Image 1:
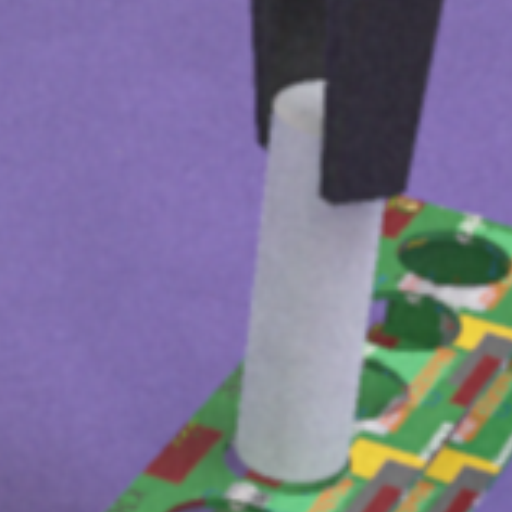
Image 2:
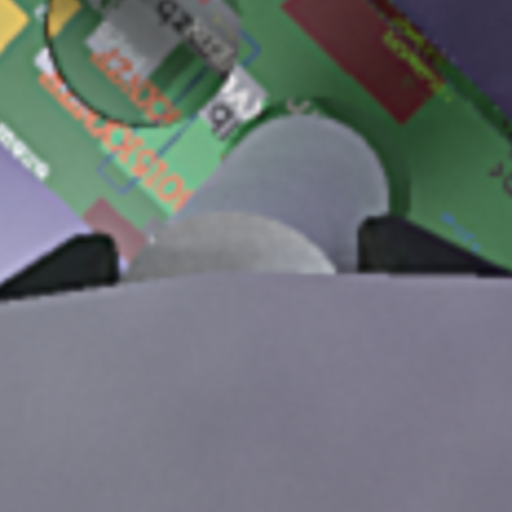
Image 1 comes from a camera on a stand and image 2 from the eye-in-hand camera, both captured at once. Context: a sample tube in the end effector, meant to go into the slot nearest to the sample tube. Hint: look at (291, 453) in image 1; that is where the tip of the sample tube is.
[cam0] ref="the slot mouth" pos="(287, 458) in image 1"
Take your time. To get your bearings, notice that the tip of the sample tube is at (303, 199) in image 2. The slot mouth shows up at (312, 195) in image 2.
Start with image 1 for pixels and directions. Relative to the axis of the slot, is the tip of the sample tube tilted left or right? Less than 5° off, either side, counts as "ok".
ok
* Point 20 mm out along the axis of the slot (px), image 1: (297, 377)
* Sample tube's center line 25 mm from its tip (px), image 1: (304, 351)
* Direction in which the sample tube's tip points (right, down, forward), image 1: [-0.06, 0.78, 0.62]
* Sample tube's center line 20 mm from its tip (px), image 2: (290, 224)
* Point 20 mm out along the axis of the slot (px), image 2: (300, 219)
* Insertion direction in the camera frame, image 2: [0.10, -0.27, 0.96]
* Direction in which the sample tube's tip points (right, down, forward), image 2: [0.11, -0.27, 0.96]
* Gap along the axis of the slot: 0.19 cm
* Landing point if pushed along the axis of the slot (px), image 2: (304, 196)
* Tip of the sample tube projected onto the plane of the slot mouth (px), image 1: (290, 461)
